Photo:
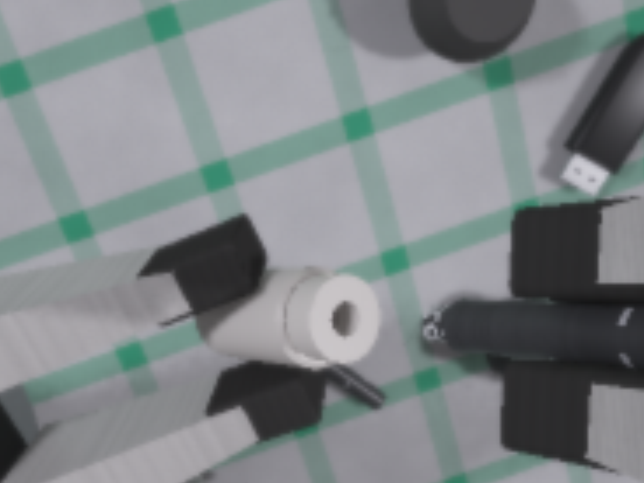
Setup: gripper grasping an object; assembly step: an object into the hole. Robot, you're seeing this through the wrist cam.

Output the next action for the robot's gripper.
It's lined up and straight, so guide it straight in.
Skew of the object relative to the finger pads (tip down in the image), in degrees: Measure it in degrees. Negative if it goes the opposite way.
0
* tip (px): (433,324)
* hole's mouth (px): (345,319)
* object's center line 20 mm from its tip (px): (550,330)
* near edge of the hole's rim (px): (331,318)
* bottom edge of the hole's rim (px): (344,337)
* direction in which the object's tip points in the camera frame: [-0.53, -0.06, 0.85]
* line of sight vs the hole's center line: 38°
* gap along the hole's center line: 20.2 mm
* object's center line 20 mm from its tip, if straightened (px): (550,330)
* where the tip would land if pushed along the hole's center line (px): (345,319)
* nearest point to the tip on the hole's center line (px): (433,324)
